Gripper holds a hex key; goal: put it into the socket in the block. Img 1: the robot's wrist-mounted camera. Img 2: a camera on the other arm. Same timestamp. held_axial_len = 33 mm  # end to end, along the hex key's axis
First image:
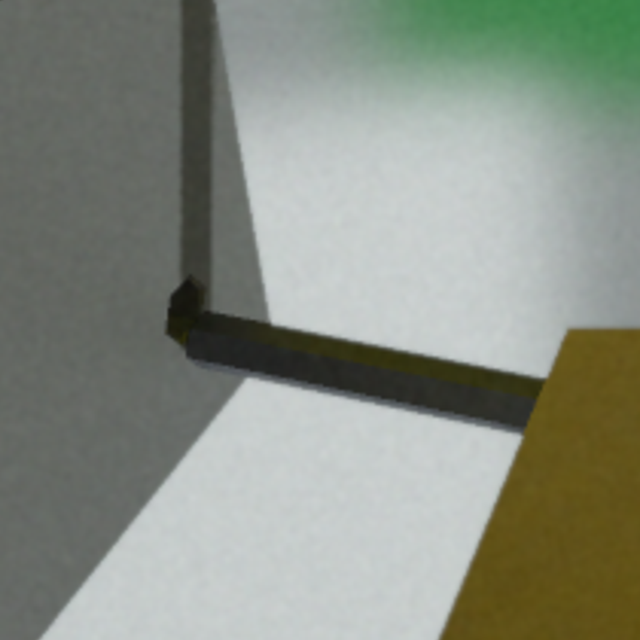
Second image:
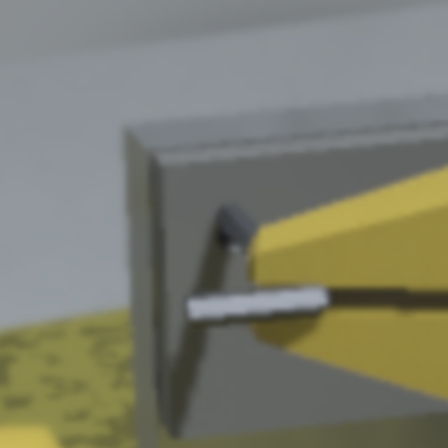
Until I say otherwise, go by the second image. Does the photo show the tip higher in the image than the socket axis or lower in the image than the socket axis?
higher
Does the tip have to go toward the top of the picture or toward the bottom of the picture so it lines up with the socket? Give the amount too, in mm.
2.2 mm down
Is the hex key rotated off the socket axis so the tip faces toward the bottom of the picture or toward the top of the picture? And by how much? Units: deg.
0.0 degrees
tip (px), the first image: (199, 338)
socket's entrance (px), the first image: (185, 309)
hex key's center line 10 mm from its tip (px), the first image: (366, 372)
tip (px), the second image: (228, 215)
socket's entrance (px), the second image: (231, 235)
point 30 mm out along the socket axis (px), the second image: (311, 318)
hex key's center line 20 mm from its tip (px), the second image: (274, 267)
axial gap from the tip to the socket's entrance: 0.2 mm
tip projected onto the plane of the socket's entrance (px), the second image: (228, 215)
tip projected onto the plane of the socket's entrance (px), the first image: (196, 337)
